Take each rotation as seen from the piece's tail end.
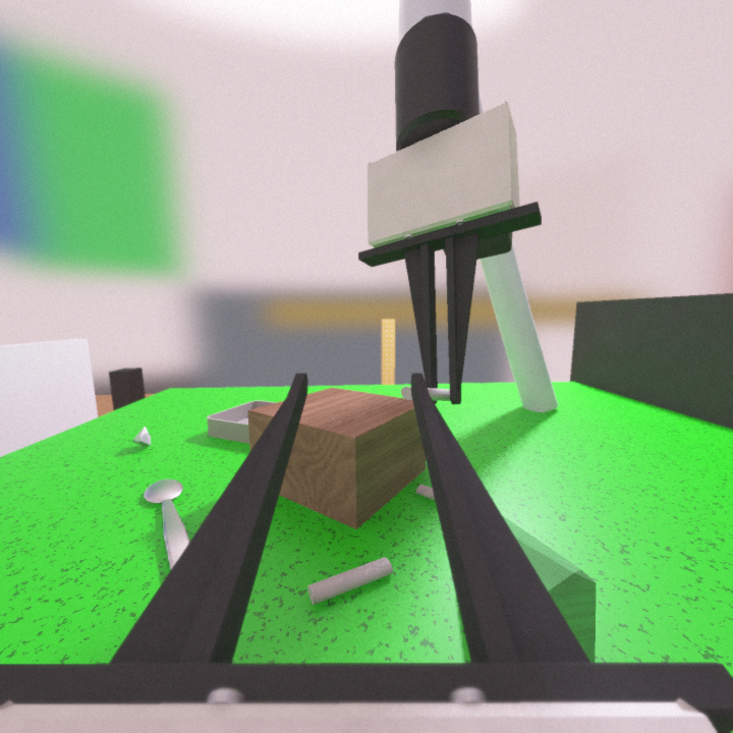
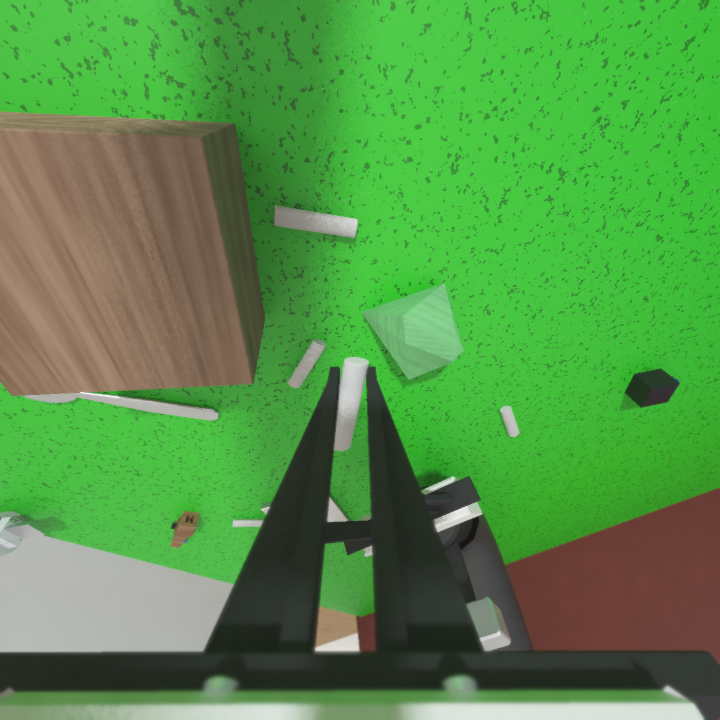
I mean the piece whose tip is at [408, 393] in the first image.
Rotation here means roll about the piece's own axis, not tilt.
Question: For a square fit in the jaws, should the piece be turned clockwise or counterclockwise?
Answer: Clockwise
